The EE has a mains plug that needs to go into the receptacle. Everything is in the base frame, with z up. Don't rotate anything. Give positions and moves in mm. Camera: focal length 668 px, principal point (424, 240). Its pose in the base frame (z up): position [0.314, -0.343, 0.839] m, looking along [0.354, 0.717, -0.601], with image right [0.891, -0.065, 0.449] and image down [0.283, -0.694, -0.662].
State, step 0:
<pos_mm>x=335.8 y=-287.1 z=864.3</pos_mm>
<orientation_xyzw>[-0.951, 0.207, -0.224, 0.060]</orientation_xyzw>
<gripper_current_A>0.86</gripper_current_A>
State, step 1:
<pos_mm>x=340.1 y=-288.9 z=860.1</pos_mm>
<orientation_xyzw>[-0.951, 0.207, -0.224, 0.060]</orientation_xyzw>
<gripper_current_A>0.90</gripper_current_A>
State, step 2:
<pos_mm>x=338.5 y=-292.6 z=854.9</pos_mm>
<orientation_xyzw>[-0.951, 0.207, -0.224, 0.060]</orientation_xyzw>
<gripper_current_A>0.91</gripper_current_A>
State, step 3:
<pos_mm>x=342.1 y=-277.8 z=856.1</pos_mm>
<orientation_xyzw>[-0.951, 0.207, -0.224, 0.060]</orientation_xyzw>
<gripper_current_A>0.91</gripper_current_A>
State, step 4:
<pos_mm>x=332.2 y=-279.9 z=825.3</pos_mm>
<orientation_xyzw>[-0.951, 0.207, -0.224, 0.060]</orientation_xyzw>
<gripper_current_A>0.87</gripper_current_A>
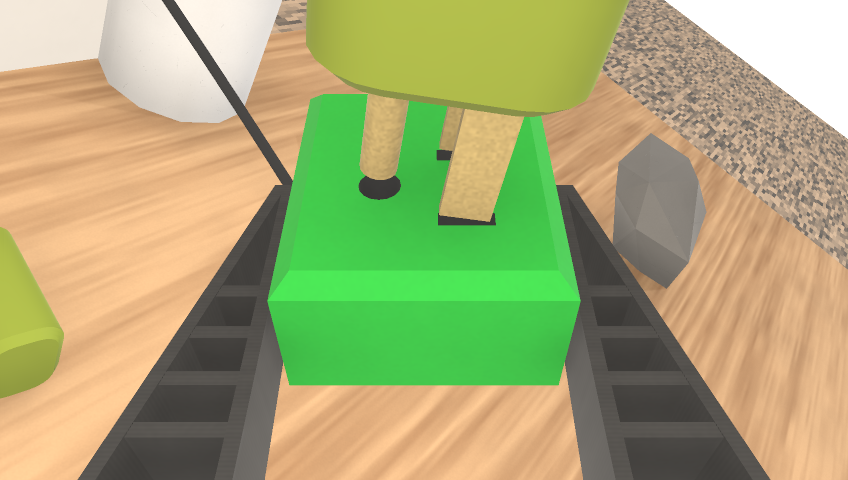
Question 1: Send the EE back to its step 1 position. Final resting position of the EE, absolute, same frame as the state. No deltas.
x=340.1 y=-288.9 z=860.1
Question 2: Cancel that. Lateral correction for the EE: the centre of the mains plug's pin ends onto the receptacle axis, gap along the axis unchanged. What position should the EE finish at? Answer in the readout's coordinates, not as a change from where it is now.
x=332.4 y=-279.9 z=825.4
